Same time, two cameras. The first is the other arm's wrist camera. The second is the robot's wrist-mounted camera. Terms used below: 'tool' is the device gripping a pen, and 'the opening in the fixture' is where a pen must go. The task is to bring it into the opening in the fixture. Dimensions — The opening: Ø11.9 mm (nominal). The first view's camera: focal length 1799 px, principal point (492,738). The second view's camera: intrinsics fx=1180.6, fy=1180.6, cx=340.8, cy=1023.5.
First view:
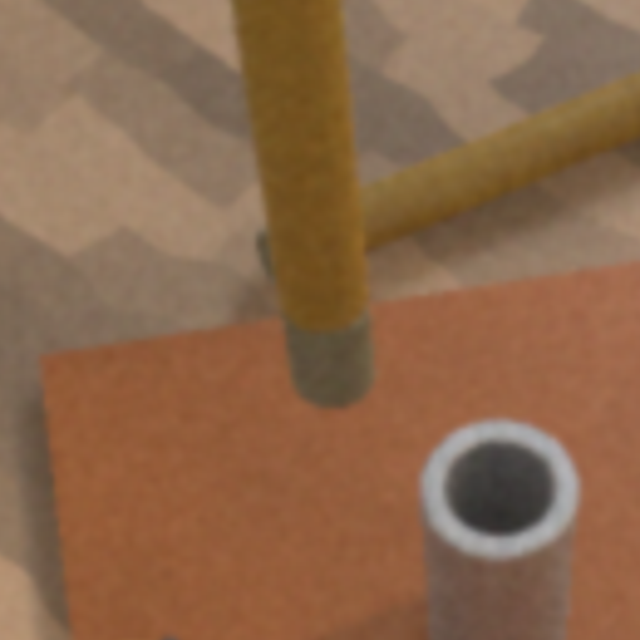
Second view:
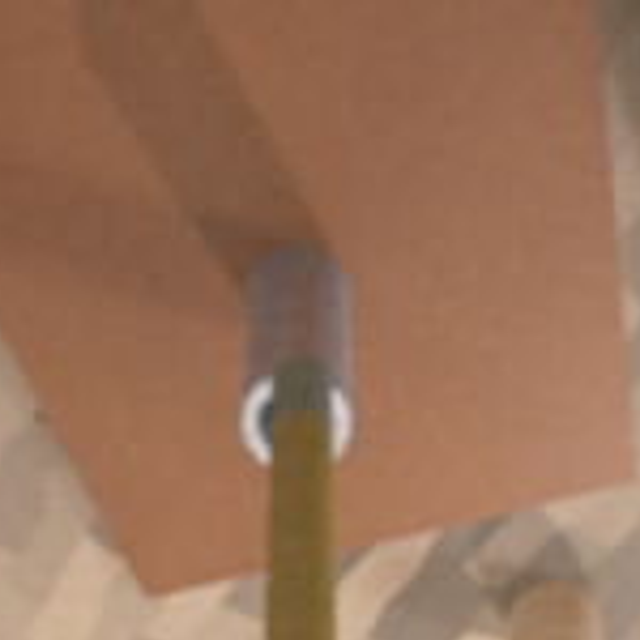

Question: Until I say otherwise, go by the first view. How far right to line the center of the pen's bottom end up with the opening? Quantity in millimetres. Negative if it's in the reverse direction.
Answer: 16.2
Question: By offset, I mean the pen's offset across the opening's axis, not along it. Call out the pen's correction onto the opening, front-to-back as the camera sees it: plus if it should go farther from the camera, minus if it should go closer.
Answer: -4.6 mm
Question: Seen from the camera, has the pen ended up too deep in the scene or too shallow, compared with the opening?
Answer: Too deep
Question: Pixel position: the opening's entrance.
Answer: (499,486)
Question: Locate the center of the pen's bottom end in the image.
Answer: (334,379)
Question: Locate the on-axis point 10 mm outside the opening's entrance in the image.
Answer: (500,434)
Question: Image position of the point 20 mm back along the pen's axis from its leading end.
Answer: (317,247)
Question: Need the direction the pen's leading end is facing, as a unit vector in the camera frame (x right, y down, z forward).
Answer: [-0.01, 0.41, 0.91]
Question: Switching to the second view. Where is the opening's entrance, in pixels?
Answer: (295,426)
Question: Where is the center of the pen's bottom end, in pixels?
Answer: (302,380)
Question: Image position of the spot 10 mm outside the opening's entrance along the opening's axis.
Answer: (293,469)
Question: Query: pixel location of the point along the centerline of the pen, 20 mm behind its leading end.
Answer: (301,476)
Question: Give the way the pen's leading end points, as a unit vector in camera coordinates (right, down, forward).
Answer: [-0.01, -0.88, 0.48]
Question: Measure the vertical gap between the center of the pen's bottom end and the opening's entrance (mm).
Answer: 14.5
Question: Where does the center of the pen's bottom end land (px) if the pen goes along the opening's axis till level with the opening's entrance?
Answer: (304,316)
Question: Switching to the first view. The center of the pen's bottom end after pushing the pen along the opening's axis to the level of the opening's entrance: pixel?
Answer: (344,458)
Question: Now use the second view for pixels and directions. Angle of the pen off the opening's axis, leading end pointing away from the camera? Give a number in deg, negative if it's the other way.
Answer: 0
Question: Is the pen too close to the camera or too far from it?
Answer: Too close
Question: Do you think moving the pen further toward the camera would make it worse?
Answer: Yes
